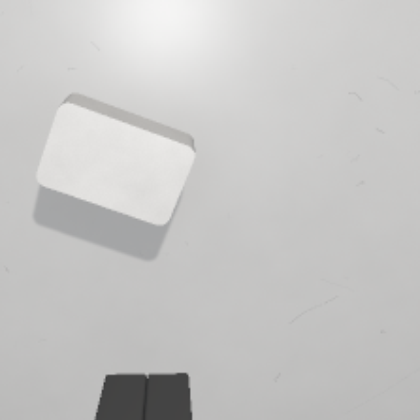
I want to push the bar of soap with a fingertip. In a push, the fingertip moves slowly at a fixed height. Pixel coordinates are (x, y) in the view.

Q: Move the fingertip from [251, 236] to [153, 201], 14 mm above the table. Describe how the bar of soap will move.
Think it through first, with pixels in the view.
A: In the view, it goes mostly left.
The center of mass is at [117, 159].
The push's line passes below the center of mass.
Pushing left, below the center of mass, turns it clockwise.
Answer: It slides, and turns clockwise by about 10° (seen from above).
